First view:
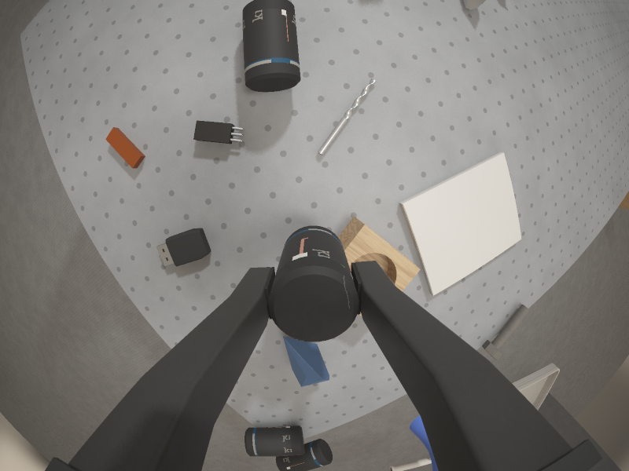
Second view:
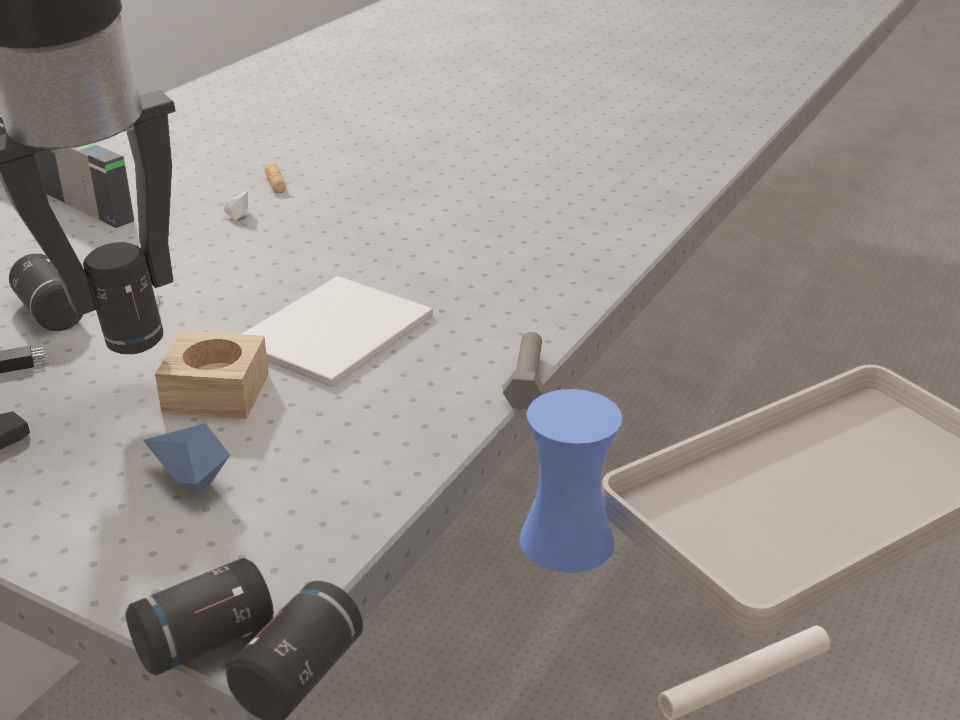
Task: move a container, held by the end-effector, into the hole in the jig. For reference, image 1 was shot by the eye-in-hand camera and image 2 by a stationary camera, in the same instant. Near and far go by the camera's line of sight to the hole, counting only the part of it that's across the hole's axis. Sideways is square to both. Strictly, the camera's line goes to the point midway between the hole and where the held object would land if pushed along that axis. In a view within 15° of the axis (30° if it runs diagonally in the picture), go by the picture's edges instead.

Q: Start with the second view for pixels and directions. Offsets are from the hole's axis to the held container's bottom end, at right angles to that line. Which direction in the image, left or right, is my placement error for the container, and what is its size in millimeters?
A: Left, 38.1 mm
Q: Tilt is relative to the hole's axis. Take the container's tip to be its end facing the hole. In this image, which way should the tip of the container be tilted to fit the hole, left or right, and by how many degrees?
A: Left, 4 degrees
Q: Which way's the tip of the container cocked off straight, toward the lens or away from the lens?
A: Away
